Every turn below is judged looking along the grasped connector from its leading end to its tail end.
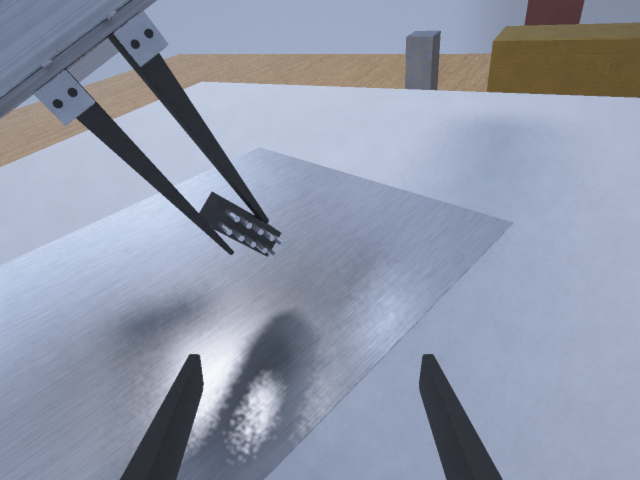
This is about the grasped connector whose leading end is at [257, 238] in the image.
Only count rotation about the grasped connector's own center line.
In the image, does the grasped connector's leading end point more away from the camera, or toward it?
Toward
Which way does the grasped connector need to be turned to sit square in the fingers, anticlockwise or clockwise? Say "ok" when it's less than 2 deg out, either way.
Clockwise
